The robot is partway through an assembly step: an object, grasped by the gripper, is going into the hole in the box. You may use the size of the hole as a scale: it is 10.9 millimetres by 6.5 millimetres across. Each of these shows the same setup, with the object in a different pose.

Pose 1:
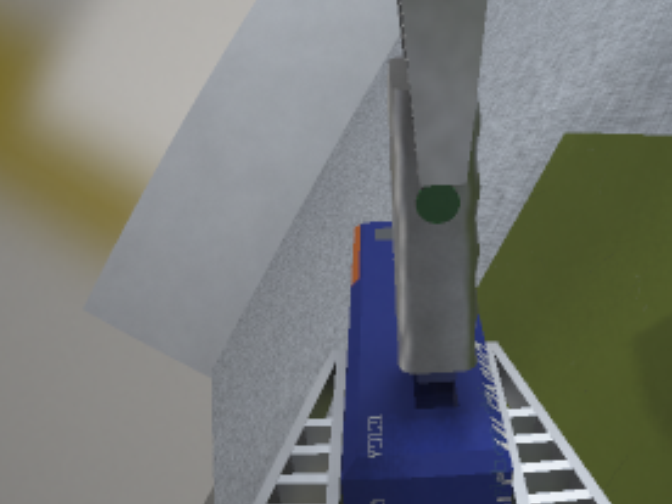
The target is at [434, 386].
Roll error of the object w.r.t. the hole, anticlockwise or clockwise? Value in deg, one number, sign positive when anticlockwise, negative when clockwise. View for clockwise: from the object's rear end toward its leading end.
0
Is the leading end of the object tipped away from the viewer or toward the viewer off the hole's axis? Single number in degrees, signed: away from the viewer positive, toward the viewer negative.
0
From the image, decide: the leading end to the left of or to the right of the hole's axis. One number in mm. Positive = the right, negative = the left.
0
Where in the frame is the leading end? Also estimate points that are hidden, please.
[434, 363]
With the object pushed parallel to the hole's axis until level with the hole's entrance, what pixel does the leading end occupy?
[434, 386]

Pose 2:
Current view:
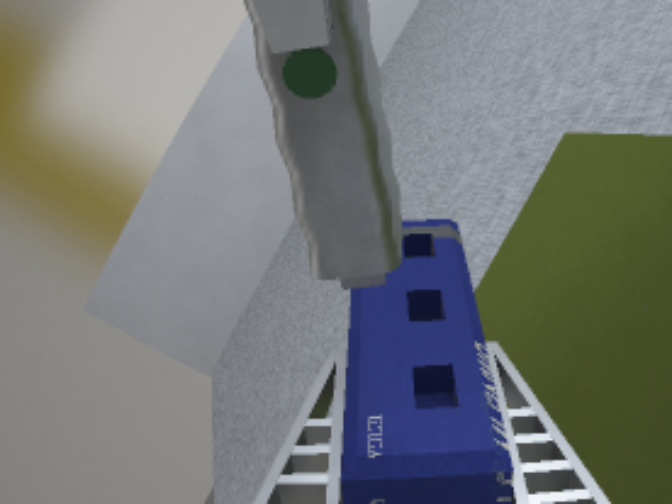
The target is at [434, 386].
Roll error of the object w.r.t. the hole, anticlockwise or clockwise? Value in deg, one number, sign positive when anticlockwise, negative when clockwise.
-2
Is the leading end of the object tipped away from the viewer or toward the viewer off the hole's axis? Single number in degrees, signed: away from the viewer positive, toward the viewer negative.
+9
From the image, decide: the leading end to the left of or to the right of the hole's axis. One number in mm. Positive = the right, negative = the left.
-9
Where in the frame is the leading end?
[365, 264]
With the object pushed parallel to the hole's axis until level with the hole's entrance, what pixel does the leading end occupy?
[375, 414]

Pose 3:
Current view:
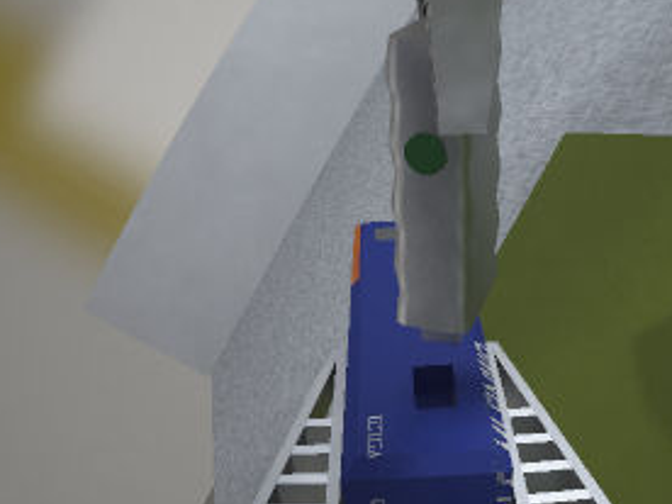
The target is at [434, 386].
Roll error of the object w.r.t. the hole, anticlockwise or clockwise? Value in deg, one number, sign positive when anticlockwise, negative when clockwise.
-22
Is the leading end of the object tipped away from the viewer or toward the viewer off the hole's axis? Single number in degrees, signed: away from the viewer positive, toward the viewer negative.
0
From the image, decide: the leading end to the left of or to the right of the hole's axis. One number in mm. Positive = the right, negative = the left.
+2
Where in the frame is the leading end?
[450, 325]
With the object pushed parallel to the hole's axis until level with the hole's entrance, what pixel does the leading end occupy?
[449, 377]

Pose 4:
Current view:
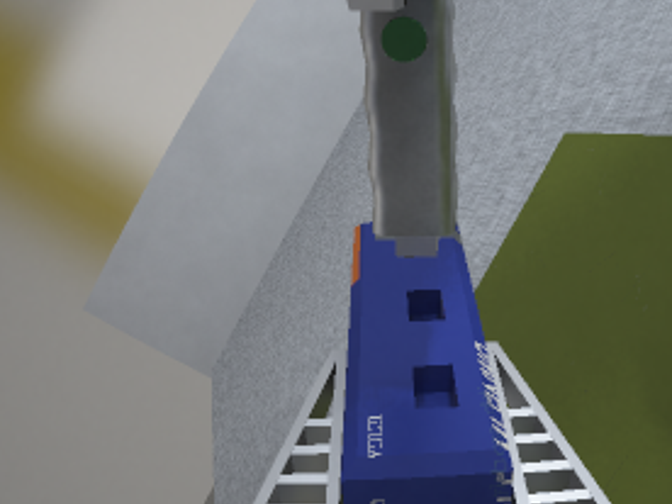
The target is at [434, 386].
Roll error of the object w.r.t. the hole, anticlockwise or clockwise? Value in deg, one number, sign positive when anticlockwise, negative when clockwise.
-7
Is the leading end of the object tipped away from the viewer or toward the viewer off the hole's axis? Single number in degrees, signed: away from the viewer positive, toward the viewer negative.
0
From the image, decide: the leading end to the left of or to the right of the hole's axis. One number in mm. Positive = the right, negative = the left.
-2
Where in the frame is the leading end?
[419, 241]
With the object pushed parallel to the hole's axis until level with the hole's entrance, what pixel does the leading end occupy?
[422, 373]

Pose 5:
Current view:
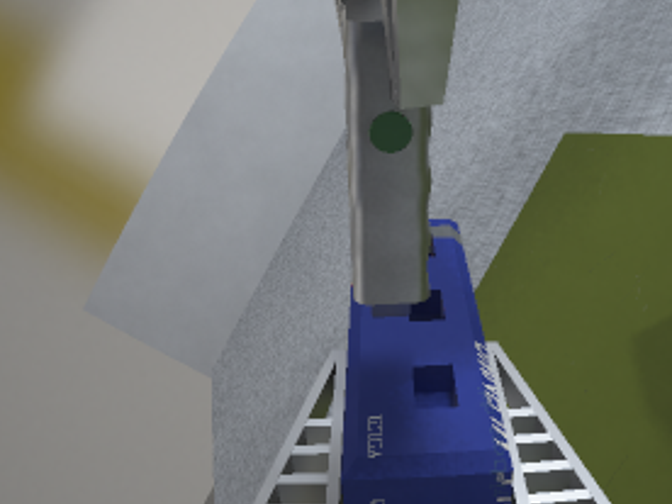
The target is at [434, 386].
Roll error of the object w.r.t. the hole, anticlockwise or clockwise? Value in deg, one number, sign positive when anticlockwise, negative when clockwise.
+3
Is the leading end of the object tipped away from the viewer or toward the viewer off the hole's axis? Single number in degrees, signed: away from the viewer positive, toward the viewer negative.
+2
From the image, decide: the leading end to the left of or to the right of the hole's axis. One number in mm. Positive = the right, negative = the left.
-7
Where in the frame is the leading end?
[388, 299]
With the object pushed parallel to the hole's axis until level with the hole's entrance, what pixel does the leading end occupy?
[391, 361]

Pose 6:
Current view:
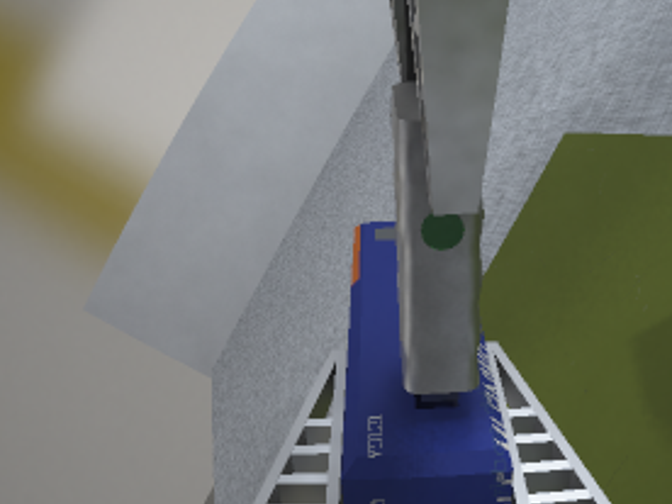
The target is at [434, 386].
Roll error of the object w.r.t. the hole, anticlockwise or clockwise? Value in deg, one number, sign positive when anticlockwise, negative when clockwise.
+1
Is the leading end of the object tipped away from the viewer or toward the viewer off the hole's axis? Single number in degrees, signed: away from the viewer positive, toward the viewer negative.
0
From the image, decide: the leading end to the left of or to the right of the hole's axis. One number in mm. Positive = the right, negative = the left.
0
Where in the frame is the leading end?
[437, 382]
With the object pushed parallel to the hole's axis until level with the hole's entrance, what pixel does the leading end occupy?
[437, 385]

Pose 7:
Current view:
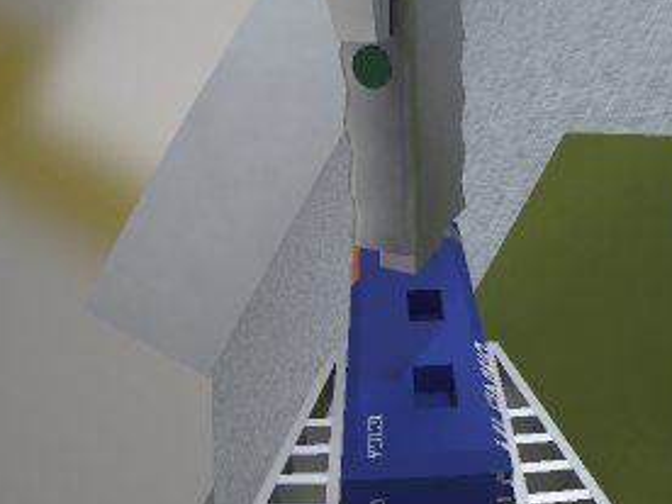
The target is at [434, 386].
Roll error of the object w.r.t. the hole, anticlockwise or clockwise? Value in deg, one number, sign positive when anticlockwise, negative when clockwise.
-27
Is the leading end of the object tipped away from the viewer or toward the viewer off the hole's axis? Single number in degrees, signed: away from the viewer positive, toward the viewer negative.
0
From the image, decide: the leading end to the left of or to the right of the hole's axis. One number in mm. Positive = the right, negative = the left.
-3
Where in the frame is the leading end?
[412, 256]
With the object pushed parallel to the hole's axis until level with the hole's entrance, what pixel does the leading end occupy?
[415, 362]

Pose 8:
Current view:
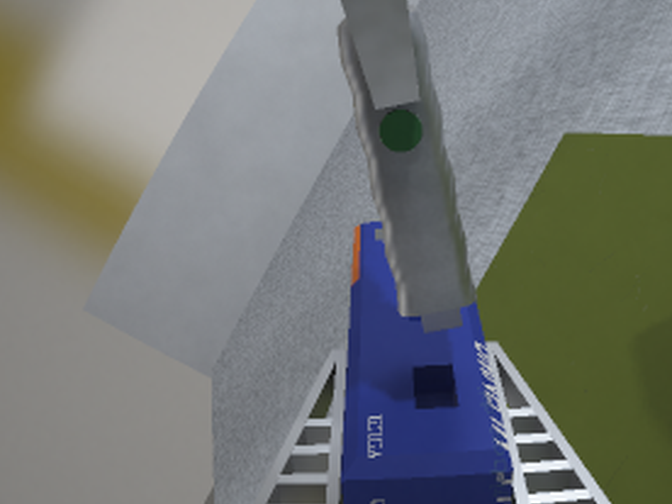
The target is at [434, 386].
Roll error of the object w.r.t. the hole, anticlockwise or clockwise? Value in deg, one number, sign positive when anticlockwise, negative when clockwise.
0
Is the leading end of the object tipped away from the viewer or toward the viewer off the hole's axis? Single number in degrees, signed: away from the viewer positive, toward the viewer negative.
-5
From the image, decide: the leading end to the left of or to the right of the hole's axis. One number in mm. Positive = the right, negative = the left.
+1
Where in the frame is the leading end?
[441, 314]
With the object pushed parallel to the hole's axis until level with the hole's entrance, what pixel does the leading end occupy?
[441, 376]
